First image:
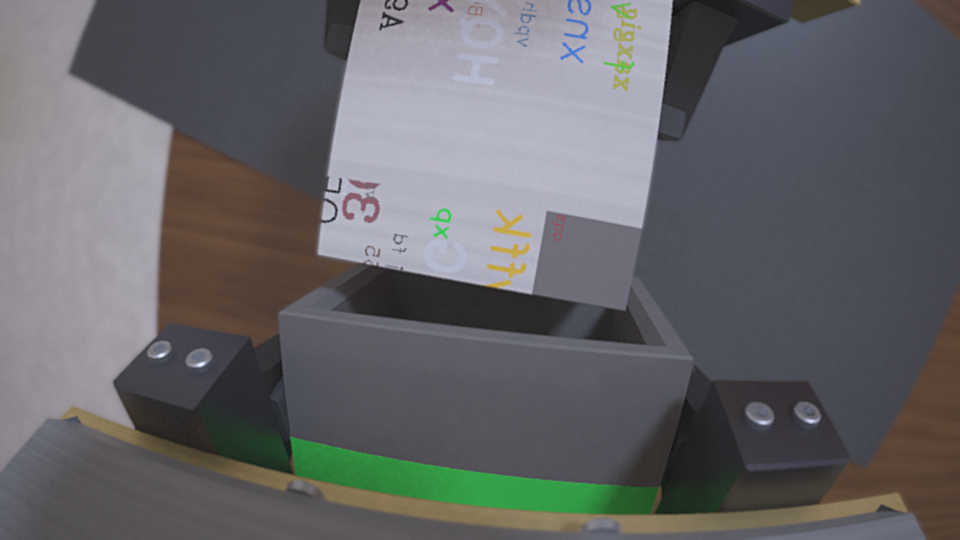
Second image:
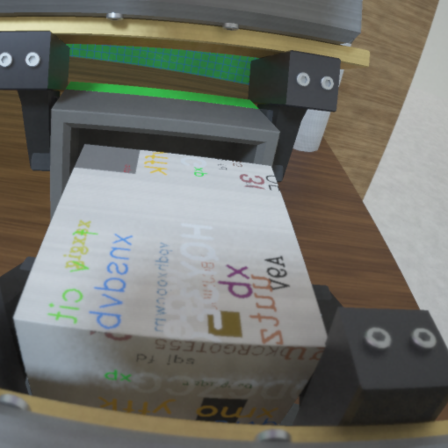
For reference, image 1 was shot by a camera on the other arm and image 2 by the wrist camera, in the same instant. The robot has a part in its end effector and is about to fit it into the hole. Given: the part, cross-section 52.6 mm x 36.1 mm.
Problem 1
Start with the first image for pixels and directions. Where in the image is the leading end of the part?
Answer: (478, 268)
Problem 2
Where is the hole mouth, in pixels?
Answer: (494, 291)
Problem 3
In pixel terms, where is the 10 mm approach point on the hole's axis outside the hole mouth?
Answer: (498, 241)
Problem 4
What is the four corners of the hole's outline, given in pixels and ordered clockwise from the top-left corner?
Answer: (322, 305), (391, 257), (619, 280), (652, 341)
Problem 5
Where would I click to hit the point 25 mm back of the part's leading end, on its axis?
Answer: (499, 142)
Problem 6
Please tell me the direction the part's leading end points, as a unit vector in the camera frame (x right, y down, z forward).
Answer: [-0.16, 0.98, 0.15]
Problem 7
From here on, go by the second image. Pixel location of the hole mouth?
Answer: (158, 197)
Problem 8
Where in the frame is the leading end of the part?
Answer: (171, 207)
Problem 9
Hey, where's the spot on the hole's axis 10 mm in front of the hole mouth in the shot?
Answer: (160, 213)
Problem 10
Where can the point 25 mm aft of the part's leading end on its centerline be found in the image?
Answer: (169, 263)
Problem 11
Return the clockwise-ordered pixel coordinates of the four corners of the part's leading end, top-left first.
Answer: (84, 143), (270, 165), (243, 261), (84, 244)
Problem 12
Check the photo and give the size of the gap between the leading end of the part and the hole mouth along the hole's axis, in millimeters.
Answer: 4.2
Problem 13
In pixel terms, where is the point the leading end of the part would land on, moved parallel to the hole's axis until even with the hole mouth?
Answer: (170, 201)
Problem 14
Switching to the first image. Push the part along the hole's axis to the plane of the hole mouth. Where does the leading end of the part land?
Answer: (477, 288)
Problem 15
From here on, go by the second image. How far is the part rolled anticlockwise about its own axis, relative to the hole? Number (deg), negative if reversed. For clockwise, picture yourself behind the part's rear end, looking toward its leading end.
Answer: 1
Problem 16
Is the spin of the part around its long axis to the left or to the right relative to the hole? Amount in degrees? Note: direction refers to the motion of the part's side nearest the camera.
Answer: 1 degree left
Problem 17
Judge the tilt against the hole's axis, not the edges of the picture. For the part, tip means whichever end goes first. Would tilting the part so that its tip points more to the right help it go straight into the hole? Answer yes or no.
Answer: no
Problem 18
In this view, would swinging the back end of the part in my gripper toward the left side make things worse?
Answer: Yes
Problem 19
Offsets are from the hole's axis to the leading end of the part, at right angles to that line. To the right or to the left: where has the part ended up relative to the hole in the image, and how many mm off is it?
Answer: To the right, 3.3 mm
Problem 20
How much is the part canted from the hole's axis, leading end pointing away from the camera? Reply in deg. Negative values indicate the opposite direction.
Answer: -5
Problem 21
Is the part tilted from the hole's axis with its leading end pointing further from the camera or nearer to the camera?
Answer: Nearer
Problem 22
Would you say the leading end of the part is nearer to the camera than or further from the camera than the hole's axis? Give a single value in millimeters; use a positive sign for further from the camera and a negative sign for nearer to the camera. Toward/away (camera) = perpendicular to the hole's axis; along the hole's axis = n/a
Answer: 1.7
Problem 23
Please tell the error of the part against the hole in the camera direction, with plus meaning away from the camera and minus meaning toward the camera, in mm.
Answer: +1.7 mm
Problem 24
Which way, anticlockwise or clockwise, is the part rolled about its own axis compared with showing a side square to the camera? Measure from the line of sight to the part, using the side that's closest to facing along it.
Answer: Clockwise
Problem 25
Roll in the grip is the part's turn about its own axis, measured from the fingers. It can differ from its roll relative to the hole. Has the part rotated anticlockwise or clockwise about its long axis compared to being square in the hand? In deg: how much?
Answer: 5 degrees clockwise
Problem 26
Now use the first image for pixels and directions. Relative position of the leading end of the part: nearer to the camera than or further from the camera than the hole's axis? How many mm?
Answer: 1.3 mm further
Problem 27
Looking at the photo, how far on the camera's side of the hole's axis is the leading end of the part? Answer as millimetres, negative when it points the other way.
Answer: -1.3
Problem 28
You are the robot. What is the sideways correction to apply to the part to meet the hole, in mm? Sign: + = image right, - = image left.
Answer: +3.5 mm
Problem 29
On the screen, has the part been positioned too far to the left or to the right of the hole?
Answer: It has been positioned too far to the left.
